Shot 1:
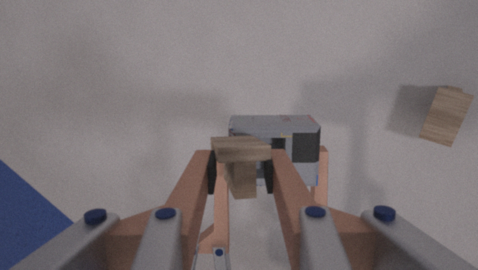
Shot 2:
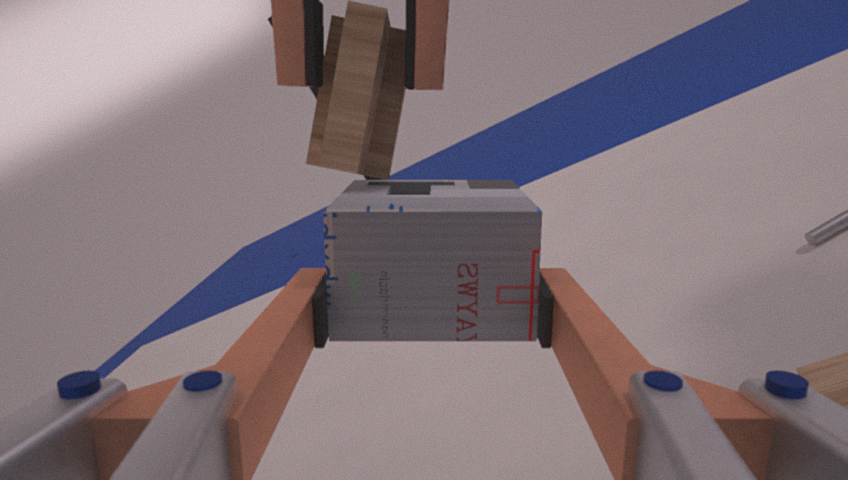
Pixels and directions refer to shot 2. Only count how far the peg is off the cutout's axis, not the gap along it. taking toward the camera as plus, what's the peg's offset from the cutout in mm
-3.3 mm

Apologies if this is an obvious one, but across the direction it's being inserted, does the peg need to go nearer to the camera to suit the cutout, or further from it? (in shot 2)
nearer

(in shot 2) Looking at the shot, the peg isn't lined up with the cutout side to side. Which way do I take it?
Right

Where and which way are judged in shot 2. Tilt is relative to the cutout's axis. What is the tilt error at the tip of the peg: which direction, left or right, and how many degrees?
Left, 12°

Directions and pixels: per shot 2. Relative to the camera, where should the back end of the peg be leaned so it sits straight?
Toward the camera

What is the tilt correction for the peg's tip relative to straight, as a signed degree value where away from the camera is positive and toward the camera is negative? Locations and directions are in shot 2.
+7°

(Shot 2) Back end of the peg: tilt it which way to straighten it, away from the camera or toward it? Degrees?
Toward the camera, 7°
